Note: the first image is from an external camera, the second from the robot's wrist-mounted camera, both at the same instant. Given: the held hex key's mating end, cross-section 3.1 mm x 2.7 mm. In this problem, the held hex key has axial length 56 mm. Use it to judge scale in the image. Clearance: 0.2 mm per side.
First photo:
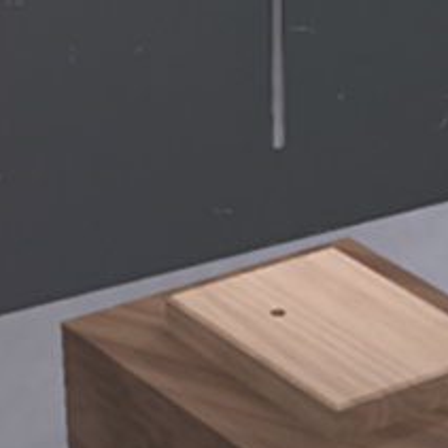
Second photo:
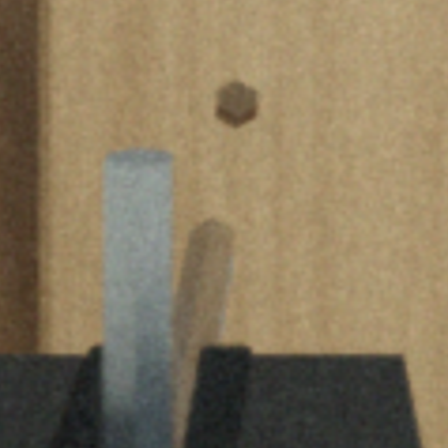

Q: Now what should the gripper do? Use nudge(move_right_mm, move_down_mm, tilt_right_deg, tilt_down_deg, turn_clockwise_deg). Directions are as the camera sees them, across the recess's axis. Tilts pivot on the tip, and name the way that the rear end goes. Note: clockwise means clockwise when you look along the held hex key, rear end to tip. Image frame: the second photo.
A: nudge(-0.3, 0.5, 0, 0, 0)
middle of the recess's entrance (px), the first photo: (277, 312)
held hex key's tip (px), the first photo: (276, 145)
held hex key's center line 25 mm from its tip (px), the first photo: (276, 23)
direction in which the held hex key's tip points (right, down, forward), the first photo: [-0.05, 0.86, 0.51]
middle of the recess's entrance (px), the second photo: (235, 104)
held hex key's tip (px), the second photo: (212, 241)
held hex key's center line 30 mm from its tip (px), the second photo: (179, 418)
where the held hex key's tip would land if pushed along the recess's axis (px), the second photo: (240, 97)
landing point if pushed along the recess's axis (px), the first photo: (277, 311)
